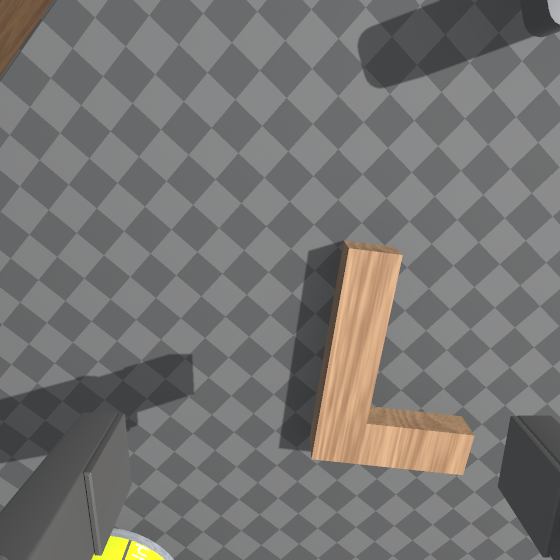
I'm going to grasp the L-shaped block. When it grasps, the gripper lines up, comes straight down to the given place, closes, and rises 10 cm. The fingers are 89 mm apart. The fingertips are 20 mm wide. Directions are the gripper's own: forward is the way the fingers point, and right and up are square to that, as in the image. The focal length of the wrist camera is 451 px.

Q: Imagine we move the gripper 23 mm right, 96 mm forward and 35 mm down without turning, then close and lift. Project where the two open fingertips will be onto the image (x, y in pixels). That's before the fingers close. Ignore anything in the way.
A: [250, 380] and [442, 381]

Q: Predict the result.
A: It's held firmly, and lifts cleanly.
